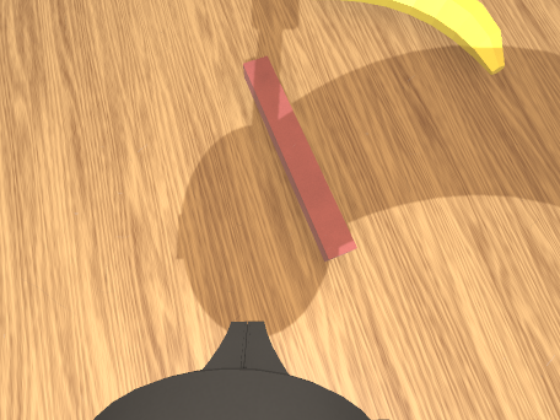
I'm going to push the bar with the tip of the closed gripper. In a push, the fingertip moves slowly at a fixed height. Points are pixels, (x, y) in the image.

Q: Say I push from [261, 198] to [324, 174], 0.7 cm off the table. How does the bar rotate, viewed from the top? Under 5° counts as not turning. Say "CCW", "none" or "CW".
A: CCW

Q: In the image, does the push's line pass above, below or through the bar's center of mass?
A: Below it

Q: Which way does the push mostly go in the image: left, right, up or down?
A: right
